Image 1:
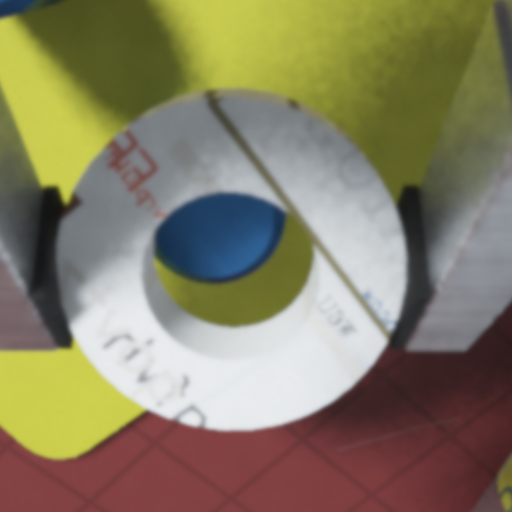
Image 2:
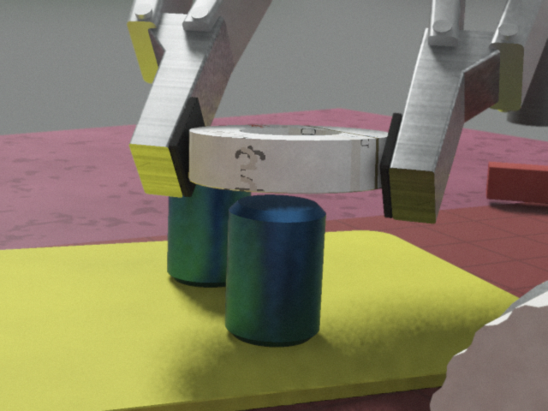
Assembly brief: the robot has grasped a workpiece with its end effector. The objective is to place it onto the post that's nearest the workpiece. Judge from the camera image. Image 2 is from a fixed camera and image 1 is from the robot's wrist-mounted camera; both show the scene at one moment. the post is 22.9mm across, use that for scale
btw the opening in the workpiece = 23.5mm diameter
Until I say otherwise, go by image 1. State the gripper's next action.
Tilt the workpiece's tail end 3 degrees right and 3 degrees farther from the camera, pivoting on its leading end. Move the workpiece 0.0034 m left and 0.0030 m closer to the camera. Then slide it straight on.
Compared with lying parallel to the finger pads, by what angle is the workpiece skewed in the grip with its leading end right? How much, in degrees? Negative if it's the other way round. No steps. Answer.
2
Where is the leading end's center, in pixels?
(233, 254)
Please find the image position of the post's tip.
(211, 220)
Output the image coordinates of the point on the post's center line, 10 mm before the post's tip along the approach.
(209, 243)
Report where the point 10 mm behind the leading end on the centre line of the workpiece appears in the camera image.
(230, 277)
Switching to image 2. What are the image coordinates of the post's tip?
(277, 202)
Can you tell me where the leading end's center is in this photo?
(289, 180)
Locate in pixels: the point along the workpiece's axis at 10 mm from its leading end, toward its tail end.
(290, 137)
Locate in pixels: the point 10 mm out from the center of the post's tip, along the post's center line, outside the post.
(279, 160)
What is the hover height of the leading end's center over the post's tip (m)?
0.0061 m
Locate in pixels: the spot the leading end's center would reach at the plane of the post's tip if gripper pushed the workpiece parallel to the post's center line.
(288, 206)
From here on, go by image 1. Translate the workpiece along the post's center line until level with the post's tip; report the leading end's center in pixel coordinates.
(233, 239)
